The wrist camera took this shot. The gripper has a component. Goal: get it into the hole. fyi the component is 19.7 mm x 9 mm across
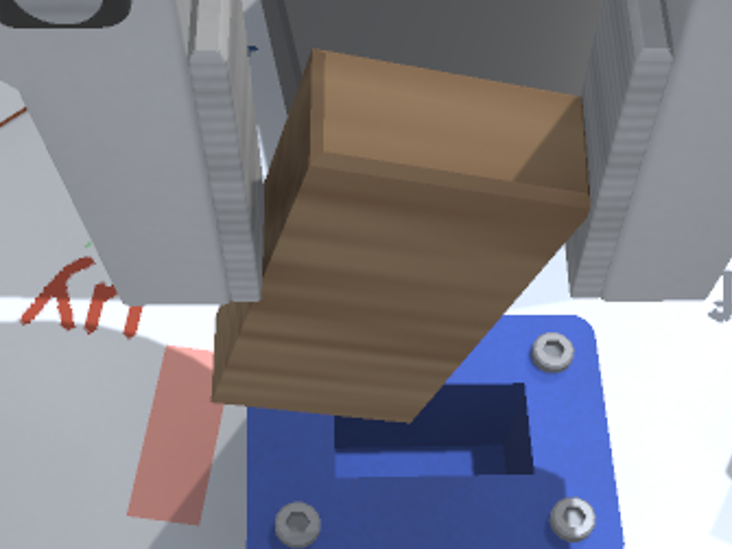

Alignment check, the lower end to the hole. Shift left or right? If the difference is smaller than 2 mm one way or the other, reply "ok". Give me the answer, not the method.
Right

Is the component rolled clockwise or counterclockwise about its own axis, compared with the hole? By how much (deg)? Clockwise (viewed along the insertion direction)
1.6 degrees clockwise

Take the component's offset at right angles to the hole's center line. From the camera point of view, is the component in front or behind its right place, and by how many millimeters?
In front, 3.8 mm

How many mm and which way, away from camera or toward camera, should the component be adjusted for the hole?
3.8 mm away from the camera.

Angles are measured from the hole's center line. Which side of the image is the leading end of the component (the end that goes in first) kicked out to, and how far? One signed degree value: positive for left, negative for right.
13.2°

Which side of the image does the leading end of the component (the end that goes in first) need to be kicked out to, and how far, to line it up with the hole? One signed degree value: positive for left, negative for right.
-13.2°

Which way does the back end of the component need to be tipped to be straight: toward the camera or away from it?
The back end needs to be tipped away from the camera.

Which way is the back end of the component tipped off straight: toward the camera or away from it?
The back end is tipped toward the camera.

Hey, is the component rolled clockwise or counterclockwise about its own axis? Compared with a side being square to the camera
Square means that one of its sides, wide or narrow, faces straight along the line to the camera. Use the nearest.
Counterclockwise
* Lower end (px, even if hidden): (312,372)
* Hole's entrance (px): (432,429)
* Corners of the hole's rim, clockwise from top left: (332,385), (524,383), (534,474), (335,477)
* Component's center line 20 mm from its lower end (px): (365,281)
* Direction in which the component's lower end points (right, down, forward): [-0.27, 0.34, 0.90]
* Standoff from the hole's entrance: 17.1 mm
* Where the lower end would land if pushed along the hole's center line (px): (311,445)
